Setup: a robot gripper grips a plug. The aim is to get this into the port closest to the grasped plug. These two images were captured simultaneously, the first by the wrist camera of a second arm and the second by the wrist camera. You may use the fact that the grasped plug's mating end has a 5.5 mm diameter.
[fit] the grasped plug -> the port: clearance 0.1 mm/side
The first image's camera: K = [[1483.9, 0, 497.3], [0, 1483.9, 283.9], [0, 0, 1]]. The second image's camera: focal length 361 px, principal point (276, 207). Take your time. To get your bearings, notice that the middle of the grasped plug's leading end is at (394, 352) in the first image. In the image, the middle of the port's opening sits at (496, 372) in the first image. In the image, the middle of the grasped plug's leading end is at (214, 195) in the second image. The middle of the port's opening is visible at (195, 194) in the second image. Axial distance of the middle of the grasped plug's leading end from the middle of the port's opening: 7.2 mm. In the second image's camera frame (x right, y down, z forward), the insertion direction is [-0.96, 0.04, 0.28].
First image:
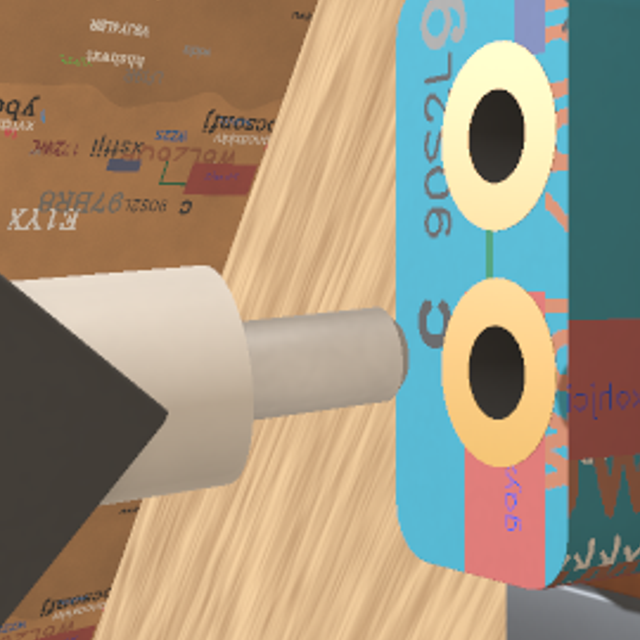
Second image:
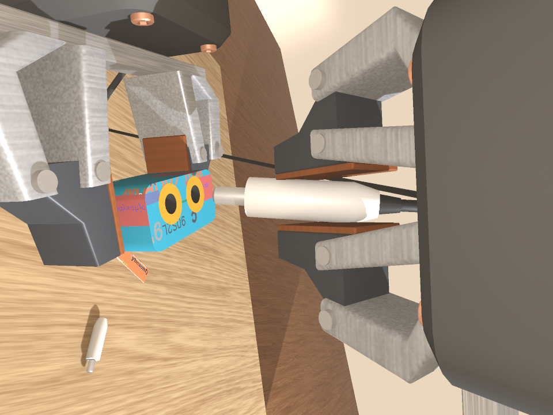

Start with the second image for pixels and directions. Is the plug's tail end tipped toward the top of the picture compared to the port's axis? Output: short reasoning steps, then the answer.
Tip at (214, 195)
30 mm back along its center line: (312, 200)
If it were straight, that would be at (311, 189)
The difference has a component of 11.0 px toward the bottom of the picture
At about 3.47 px/mm, that's 11.0 / 3.47 = 3.2 mm
Its tail end leans asin(3.2 / 30) = 6° that way, so its tip points toward the top of the picture
Answer: no
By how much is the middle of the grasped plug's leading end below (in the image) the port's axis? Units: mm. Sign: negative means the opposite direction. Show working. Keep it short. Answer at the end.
Tip at (214, 195), port at (195, 194)
Gap along the axis ≈ 7.2 mm
Pushed straight in, it lands at (193, 196)
Its miss has a component of 1.8 px toward the bottom of the picture
Scale that way ≈ 3.19 px/mm
Offset = 1.8 / 3.19 = 0.6 mm
Answer: 0.6
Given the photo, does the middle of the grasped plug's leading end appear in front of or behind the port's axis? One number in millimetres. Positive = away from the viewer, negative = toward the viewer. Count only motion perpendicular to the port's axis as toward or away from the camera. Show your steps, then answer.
The second image: tip at (214, 195), port at (195, 194)
The first image: tip at (394, 352), port at (496, 372)
Let g be the gap along the axis, d the offset away from the second image's camera, and s the offset downward in the second image
s ≈ 0.6 mm
In the second image it looks 5.7 mm out along the axis: 0.88 g + 0.48 d = 5.7
In the first image it looks -1.4 mm across the axis (down is positive): 0.97 d - 0.23 s = -1.4
Solving: g = 7.2 mm, d = -1.3 mm
Answer: -1.3
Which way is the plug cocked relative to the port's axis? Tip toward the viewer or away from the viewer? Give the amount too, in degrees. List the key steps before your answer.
Tip at (214, 195)
30 mm back along its center line: (312, 200)
If it were straight, that would be at (311, 189)
The difference has a component of 2.0 px away from the viewer
At about 0.64 px/mm, that's 2.0 / 0.64 = 3.1 mm
Its tail end leans asin(3.1 / 30) = 6° that way, so its tip points toward the viewer
Answer: toward, 6°
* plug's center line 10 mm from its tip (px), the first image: (230, 372)
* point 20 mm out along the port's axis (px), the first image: (194, 386)
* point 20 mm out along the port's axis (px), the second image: (255, 190)
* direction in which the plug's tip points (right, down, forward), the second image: [-0.98, -0.06, 0.17]
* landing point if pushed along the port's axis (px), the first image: (493, 349)
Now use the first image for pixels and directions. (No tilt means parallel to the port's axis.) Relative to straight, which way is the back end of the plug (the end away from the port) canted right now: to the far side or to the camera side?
Far side
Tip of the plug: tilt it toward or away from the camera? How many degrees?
Away, 7°
